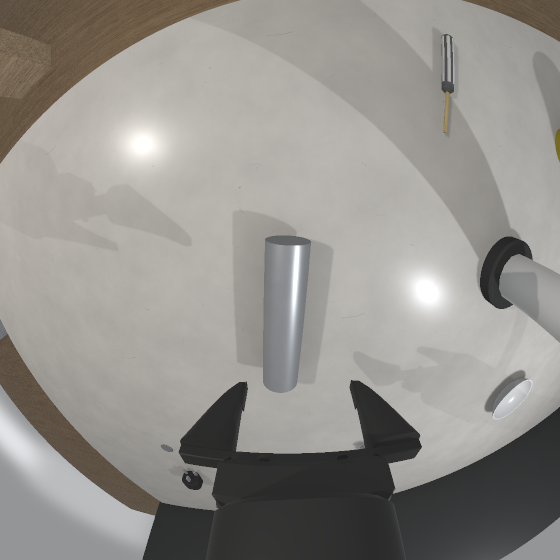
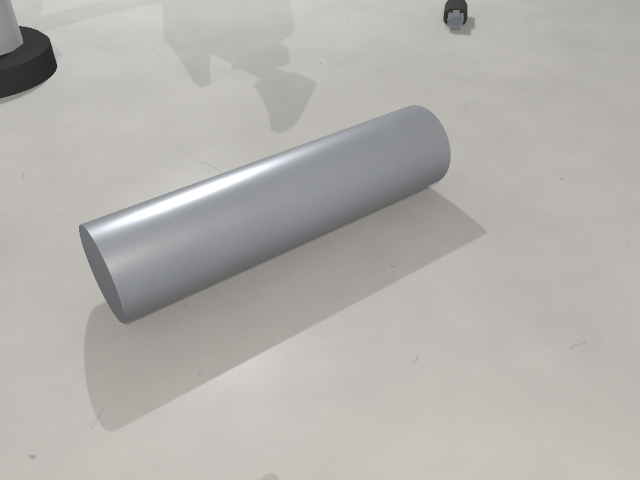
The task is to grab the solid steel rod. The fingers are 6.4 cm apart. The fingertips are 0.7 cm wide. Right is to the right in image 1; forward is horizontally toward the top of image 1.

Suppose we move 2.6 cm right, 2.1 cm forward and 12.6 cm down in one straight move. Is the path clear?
No.

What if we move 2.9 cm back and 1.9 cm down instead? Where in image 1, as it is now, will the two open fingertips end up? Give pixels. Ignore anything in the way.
(253, 394) and (339, 393)

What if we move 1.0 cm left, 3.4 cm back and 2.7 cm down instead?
(242, 390) and (324, 390)

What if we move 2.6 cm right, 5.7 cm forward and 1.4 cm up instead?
(291, 319) and (421, 314)

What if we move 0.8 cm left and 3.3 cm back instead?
(239, 415) and (330, 415)
